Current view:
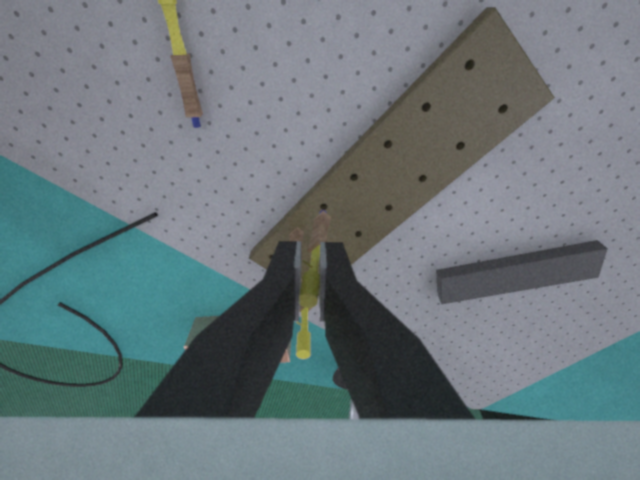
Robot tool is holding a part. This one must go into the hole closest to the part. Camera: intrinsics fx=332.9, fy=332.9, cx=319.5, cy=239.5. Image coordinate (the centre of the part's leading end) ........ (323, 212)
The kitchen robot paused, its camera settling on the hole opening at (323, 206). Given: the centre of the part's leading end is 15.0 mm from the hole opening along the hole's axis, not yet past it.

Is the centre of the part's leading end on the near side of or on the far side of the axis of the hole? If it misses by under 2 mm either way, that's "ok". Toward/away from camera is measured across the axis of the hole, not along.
near side

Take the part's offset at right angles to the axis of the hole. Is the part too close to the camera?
Yes.

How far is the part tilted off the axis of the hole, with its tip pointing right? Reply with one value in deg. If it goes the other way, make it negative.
+6

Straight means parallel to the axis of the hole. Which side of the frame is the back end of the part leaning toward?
Left

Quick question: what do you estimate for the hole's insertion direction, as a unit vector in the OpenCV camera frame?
[-0.01, -0.57, 0.82]

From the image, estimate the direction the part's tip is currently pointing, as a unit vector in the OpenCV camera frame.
[0.10, -0.57, 0.82]

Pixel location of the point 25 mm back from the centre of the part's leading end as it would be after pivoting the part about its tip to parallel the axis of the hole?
(324, 242)

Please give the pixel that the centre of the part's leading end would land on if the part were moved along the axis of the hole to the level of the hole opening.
(322, 198)
